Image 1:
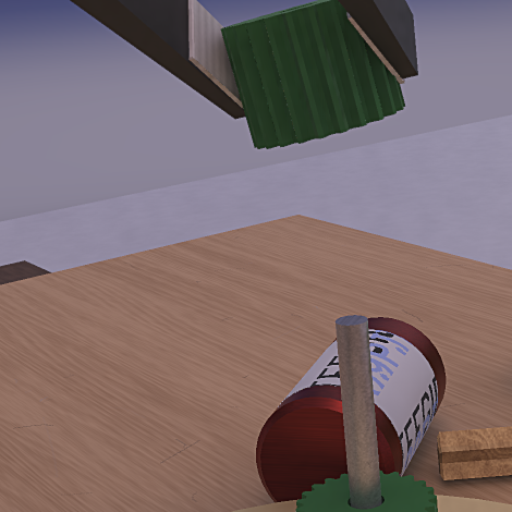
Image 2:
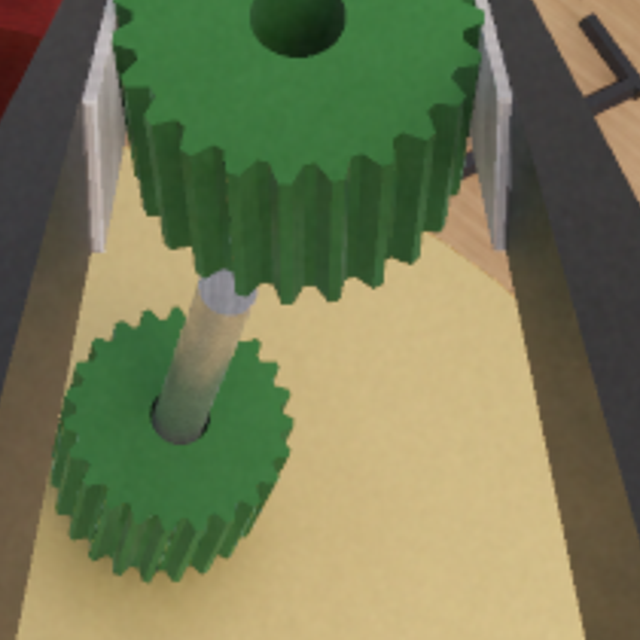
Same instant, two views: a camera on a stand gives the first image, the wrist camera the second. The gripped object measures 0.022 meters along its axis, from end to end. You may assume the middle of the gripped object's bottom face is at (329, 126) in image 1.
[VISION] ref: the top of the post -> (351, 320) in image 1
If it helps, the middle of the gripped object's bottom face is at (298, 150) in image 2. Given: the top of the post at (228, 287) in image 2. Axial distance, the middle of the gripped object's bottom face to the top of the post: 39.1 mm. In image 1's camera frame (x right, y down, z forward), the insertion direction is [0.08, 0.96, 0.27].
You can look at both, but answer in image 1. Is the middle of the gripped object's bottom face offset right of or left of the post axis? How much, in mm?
Left, 1 mm
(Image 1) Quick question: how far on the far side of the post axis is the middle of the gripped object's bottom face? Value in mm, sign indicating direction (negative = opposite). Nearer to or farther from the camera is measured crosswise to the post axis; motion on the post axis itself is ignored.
-4
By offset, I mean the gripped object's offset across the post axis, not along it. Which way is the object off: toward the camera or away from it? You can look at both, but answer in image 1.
Toward the camera, 4 mm.
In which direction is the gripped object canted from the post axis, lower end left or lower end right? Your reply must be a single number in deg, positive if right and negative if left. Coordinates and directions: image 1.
10.5
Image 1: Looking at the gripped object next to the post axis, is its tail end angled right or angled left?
Left
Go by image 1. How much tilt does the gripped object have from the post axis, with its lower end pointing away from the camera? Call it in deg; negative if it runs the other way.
-2.6
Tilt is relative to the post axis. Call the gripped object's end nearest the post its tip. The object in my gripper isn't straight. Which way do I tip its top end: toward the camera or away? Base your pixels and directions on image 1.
Toward the camera.
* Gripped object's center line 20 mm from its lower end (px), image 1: (300, 19)
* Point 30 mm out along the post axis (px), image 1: (339, 169)
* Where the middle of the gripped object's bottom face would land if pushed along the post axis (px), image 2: (229, 326)
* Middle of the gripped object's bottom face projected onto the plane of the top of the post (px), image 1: (346, 327)
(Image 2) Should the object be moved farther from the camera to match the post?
Yes
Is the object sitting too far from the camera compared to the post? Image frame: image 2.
No
